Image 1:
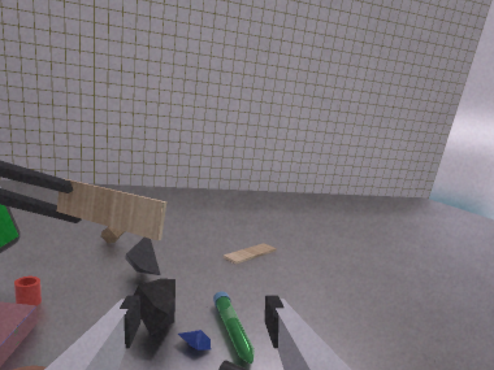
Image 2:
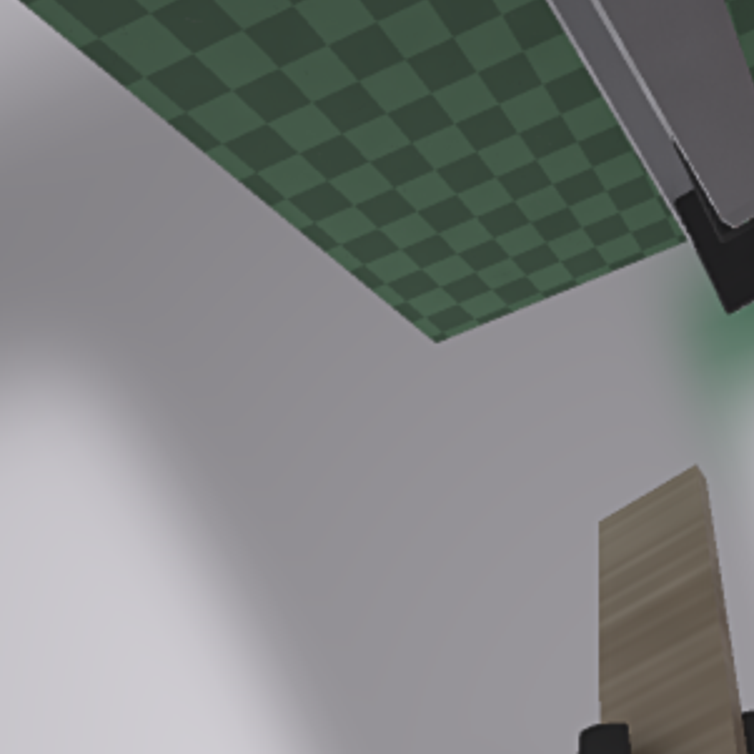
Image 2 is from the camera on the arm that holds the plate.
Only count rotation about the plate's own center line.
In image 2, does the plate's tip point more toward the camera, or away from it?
Away

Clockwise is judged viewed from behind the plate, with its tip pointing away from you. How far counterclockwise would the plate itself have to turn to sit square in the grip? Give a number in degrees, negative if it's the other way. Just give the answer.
-28

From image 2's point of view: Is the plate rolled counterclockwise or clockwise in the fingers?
Counterclockwise

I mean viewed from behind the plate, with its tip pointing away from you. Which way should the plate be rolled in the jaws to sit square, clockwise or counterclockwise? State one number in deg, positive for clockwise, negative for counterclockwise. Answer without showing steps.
28
